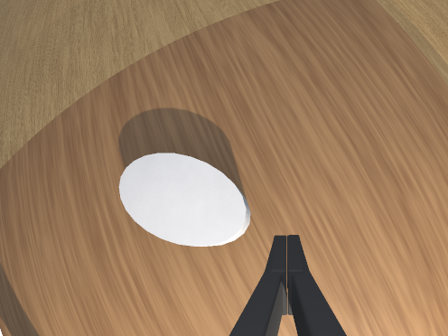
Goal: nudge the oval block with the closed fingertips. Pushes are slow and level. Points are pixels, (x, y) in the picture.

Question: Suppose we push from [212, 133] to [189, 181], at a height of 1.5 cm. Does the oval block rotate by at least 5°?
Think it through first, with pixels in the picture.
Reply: In the picture, it goes mostly down.
The center of mass is at [181, 200].
The push's line passes through the center of mass.
Pushing down, through the center of mass, slides it with almost no turn.
Answer: No.
